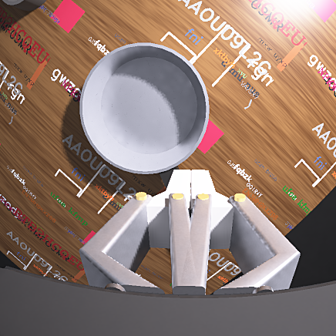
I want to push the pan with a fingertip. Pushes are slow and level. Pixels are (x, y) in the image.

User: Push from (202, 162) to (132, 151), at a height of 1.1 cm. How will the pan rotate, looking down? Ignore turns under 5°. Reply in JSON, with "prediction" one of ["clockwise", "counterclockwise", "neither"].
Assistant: {"prediction": "clockwise"}
